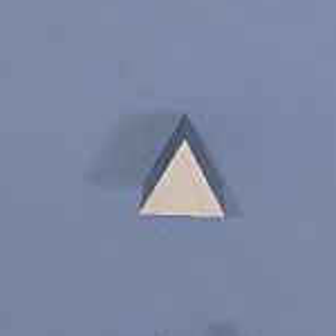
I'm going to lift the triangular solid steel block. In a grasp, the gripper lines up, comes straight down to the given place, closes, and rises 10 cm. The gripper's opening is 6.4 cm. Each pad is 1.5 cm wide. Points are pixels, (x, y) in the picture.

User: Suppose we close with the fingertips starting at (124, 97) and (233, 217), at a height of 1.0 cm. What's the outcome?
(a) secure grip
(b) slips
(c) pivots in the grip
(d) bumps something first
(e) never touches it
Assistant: a
